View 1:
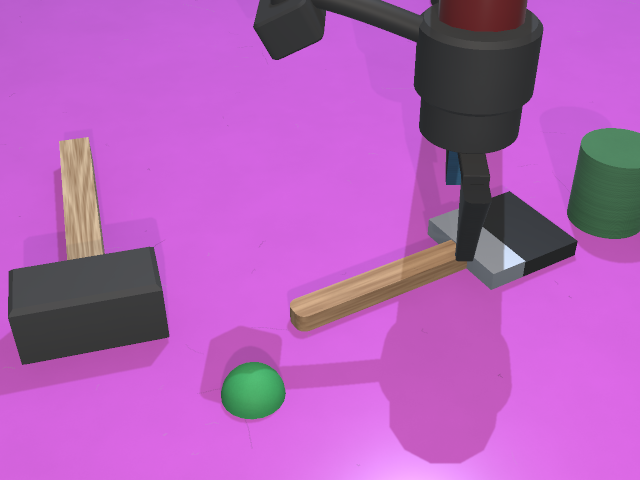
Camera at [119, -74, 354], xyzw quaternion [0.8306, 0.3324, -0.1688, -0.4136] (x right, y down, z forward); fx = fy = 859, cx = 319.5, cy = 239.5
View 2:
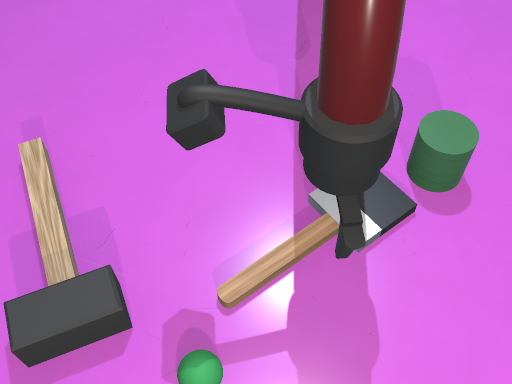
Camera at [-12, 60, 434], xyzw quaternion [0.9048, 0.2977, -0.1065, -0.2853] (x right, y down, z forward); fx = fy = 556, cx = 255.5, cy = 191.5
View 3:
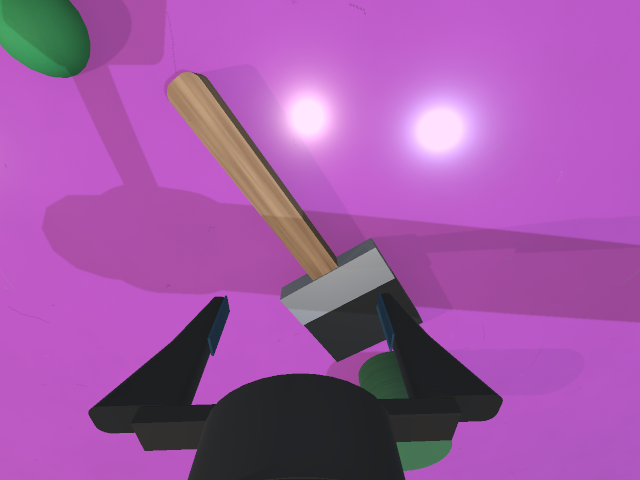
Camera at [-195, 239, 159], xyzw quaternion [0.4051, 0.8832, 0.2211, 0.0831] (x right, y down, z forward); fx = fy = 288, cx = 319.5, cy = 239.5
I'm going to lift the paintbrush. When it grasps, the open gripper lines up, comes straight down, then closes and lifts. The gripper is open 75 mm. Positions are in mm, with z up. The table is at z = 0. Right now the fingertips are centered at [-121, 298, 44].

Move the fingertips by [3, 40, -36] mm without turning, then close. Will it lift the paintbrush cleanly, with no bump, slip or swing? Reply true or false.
false
